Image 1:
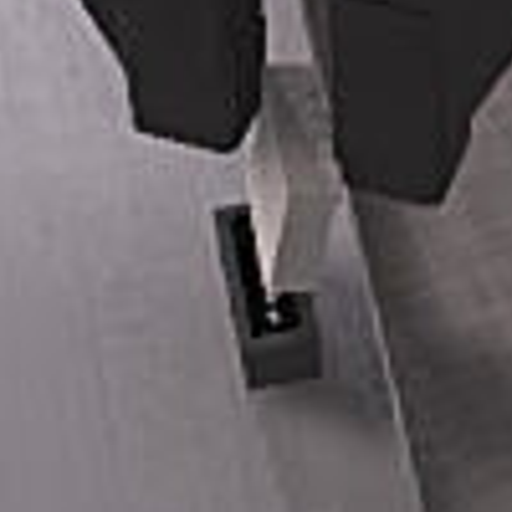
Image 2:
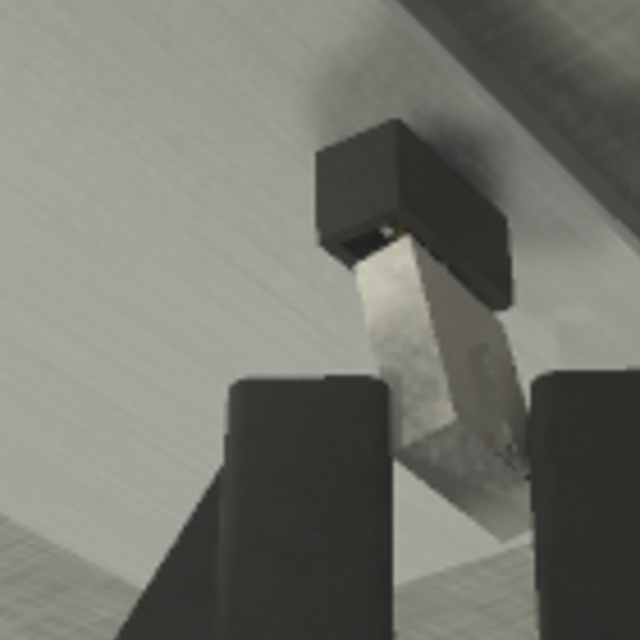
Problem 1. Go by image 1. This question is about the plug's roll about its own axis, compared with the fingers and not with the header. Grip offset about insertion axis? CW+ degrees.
-31°

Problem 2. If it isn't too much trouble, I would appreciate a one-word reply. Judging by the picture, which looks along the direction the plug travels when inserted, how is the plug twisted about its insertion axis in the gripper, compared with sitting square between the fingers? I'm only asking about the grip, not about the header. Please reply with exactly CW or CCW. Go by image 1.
CCW

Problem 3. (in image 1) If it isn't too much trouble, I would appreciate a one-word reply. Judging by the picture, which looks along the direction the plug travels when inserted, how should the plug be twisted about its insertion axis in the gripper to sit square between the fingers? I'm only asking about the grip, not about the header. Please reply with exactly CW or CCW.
CW

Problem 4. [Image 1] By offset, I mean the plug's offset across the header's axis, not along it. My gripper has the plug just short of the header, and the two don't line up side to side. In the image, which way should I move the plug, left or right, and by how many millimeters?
Left, 1.7 mm

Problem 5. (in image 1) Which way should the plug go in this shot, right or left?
It should go left.

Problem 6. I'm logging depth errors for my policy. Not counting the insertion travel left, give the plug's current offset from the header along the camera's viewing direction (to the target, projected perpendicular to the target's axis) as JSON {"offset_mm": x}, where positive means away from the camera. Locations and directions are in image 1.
{"offset_mm": 1.8}

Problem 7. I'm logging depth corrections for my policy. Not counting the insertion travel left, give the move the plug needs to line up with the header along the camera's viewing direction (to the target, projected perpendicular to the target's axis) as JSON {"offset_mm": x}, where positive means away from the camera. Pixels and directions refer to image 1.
{"offset_mm": -1.8}

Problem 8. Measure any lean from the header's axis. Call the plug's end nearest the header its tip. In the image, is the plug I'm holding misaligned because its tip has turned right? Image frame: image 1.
No

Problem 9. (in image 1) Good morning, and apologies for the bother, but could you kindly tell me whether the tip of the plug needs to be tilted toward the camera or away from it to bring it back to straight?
Away

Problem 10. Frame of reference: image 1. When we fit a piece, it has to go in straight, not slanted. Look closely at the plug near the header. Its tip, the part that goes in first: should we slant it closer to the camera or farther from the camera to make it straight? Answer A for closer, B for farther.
B

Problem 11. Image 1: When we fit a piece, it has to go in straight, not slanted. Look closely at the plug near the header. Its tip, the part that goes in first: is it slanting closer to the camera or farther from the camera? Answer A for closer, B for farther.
A
